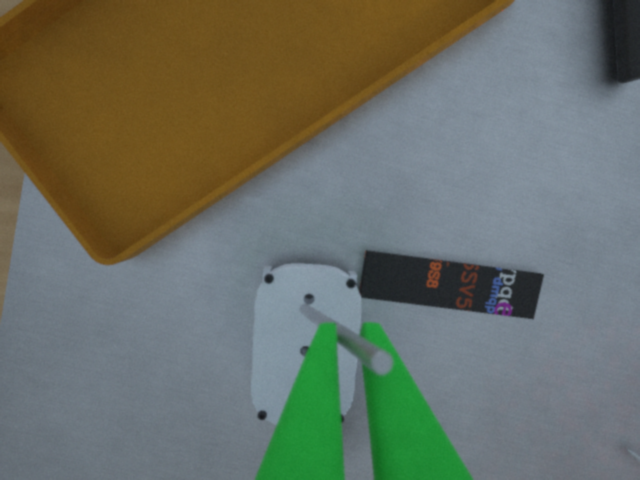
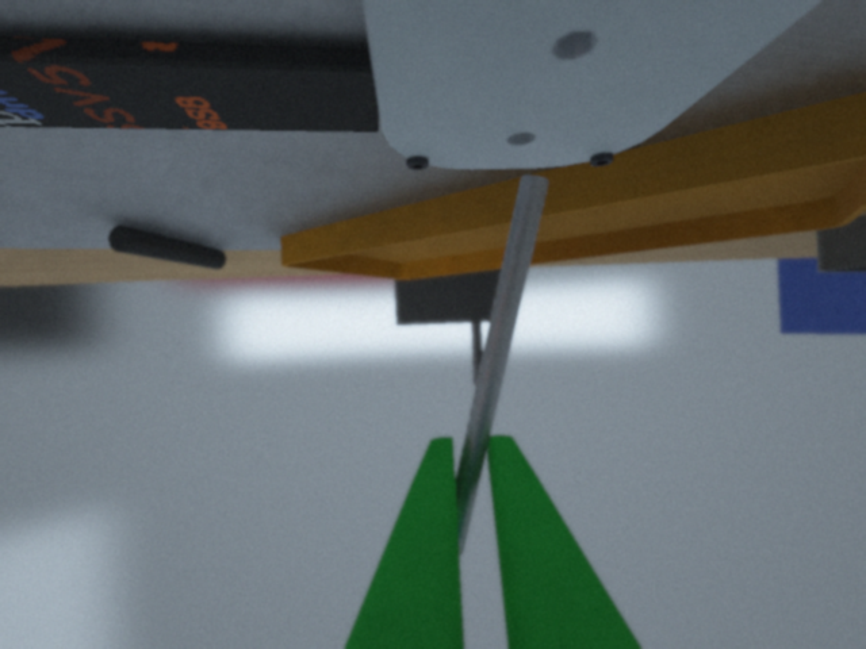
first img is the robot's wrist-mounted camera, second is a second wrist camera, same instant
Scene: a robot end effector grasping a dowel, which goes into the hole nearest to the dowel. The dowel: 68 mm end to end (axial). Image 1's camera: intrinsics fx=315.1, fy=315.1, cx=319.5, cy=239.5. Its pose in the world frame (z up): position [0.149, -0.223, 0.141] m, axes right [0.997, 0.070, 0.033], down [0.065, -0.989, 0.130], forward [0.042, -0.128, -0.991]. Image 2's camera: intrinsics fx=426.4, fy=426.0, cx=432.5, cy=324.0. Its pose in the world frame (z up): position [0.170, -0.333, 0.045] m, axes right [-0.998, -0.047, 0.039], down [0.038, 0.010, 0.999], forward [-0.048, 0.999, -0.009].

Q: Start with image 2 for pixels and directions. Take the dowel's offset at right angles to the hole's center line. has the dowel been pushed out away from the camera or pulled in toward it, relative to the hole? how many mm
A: pulled in toward the camera, 1.4 mm
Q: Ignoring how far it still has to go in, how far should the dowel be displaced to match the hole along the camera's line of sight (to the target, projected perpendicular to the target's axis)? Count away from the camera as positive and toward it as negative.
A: +1.4 mm
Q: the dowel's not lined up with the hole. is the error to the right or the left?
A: to the right
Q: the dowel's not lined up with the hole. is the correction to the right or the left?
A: to the left
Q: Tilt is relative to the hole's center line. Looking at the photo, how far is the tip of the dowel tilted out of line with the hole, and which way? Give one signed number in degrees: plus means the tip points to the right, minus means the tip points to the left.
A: 15°
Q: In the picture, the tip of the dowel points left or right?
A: right
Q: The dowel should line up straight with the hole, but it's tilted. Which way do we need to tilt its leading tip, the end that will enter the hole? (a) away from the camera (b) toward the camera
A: a
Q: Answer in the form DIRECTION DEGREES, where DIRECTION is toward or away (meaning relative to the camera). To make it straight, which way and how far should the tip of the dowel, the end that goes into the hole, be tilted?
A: away 8
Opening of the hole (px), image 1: [309, 299]
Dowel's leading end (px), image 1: [304, 309]
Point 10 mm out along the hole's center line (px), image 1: [309, 307]
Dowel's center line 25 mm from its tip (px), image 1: [321, 320]
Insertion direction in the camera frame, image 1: [-0.03, -0.13, 0.99]
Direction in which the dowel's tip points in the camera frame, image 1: [-0.26, 0.06, 0.96]
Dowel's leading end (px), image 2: [535, 178]
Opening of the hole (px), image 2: [521, 139]
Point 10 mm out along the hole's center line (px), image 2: [523, 200]
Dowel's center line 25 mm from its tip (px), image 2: [501, 329]
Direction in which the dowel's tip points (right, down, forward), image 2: [0.19, -0.97, -0.18]
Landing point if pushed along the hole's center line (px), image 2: [533, 133]
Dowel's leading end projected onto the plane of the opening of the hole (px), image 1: [305, 303]
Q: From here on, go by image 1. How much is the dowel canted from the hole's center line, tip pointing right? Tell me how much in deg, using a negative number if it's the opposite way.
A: -13
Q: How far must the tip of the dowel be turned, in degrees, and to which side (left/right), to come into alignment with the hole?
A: 13 degrees, right
